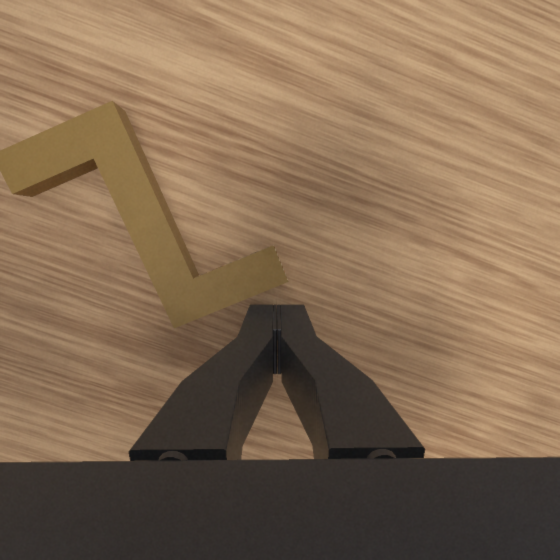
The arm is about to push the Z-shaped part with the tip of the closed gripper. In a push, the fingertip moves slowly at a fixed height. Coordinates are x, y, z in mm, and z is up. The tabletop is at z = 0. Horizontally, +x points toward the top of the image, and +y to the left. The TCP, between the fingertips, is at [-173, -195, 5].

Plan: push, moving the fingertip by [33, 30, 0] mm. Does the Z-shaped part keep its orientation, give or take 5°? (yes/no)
no

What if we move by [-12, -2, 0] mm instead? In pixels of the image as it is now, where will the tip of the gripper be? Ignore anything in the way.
[281, 352]

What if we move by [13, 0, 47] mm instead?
[277, 325]
